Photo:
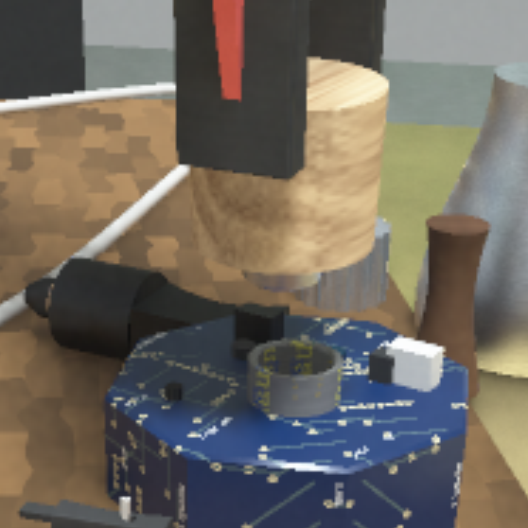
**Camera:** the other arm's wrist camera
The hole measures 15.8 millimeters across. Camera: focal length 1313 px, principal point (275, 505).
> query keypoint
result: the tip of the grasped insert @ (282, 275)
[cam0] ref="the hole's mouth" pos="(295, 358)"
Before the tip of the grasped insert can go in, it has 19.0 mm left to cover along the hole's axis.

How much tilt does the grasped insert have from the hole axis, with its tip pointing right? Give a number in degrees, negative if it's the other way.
1
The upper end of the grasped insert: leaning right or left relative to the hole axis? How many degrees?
1° left
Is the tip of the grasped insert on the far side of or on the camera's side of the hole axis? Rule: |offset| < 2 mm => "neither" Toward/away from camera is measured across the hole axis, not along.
camera's side
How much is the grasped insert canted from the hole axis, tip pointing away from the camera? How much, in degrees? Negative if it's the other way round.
2
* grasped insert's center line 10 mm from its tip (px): (283, 227)
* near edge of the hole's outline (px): (295, 374)
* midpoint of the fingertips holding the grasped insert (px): (285, 130)
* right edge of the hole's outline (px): (334, 360)
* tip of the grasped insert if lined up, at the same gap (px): (299, 270)
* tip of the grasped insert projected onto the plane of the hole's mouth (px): (278, 364)
